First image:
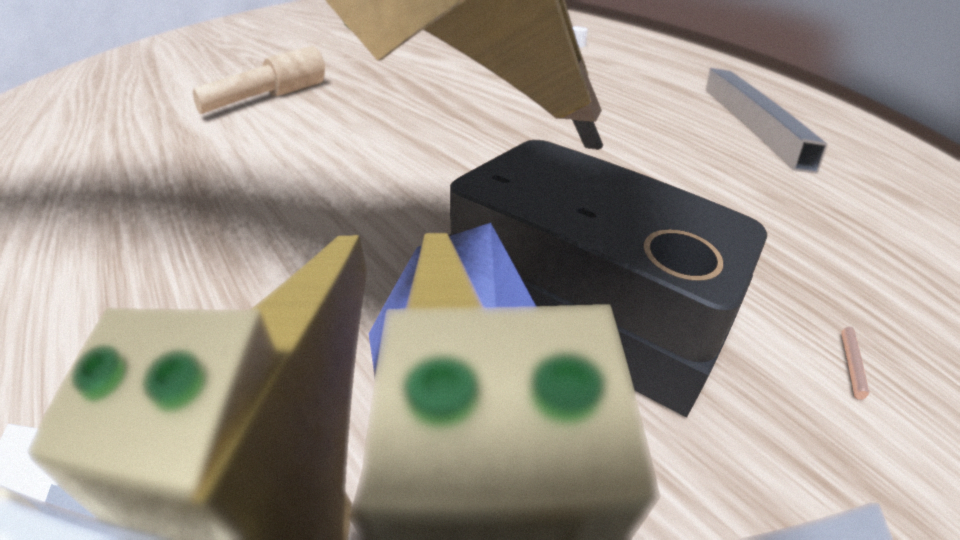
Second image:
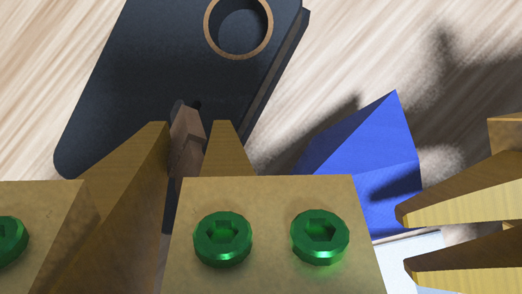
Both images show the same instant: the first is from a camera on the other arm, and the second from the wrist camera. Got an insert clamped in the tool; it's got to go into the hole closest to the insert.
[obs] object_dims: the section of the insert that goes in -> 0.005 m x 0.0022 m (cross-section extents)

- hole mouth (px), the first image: (586, 212)
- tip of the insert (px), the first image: (593, 146)
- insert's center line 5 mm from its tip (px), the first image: (587, 130)
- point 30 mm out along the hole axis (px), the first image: (603, 99)
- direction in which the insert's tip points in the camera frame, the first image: [0.44, 0.50, 0.74]
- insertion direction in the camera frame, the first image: [-0.03, 0.78, 0.62]
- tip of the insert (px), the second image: (177, 108)
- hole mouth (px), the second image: (194, 109)
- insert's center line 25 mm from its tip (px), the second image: (187, 160)
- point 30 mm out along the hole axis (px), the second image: (155, 102)
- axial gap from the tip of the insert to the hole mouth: 19 mm
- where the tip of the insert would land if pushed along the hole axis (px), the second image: (197, 111)
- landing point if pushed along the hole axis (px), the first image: (583, 213)
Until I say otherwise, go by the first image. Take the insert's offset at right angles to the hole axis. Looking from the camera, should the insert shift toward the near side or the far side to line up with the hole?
Far side
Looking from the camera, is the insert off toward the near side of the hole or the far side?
Near side
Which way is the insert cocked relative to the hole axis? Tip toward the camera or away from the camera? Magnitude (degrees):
away, 24 deg
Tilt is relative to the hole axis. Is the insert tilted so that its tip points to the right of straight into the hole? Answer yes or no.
yes
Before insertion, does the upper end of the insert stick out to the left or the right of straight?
left
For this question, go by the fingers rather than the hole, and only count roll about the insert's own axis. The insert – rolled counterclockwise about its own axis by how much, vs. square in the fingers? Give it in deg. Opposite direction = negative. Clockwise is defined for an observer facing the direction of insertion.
-30
